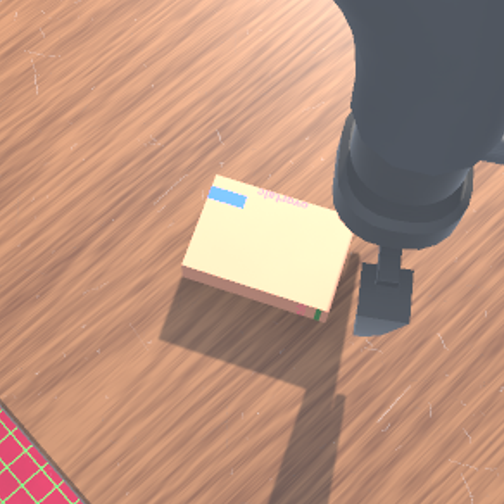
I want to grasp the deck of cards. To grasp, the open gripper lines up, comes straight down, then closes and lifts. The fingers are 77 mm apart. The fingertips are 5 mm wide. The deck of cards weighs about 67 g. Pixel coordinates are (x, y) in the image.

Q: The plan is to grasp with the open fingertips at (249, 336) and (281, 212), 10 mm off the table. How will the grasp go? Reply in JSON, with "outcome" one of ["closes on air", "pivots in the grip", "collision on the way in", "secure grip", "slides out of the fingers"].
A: {"outcome": "collision on the way in"}
